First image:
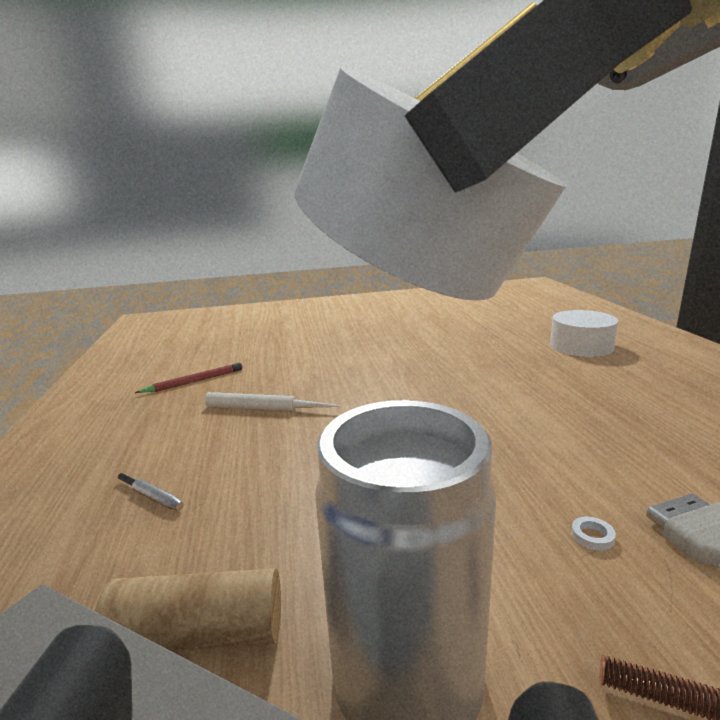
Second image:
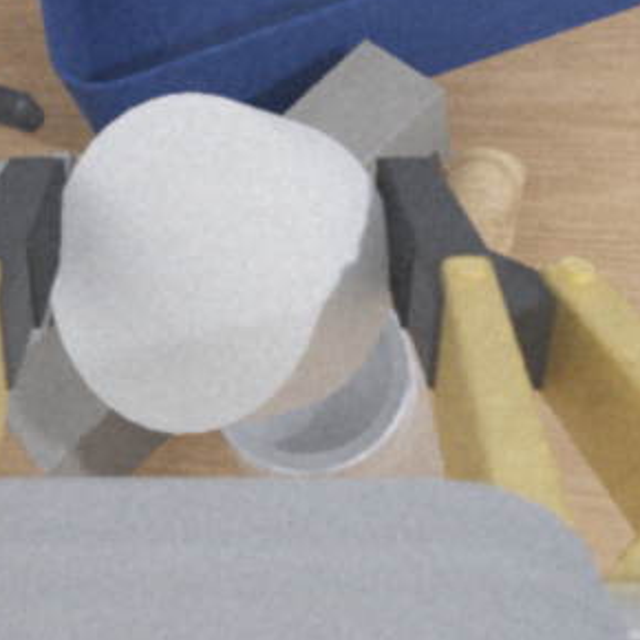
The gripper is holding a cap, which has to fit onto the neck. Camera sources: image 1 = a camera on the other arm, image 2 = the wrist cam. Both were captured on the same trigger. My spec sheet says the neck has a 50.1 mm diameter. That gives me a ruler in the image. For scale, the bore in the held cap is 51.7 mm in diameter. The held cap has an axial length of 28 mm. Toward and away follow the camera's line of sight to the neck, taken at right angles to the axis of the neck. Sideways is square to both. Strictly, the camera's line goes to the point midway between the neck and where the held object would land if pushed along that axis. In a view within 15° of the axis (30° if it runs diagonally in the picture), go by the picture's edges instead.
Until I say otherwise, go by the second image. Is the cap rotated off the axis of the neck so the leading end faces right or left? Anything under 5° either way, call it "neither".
right
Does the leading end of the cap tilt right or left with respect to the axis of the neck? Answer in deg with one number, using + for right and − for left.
26
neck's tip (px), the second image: x=306, y=366
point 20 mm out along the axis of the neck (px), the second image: x=291, y=335
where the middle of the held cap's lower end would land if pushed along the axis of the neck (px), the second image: x=307, y=366
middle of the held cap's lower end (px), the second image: x=258, y=262
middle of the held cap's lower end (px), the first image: x=398, y=237
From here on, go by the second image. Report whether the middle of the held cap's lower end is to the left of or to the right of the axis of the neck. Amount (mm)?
0 mm
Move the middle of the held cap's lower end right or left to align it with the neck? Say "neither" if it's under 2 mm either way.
neither
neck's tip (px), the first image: x=403, y=437
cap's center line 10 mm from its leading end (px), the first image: x=417, y=200
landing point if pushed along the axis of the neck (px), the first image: x=402, y=436
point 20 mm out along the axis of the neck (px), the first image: x=401, y=373
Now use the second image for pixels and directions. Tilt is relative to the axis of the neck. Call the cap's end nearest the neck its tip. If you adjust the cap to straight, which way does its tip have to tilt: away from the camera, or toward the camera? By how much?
Toward the camera, 14 degrees
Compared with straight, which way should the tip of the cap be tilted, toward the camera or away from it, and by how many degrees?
Toward the camera, 14°
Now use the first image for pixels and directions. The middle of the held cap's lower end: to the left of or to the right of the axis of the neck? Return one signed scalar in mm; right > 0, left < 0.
0
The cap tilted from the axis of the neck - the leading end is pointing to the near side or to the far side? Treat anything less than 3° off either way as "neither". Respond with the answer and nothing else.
far side
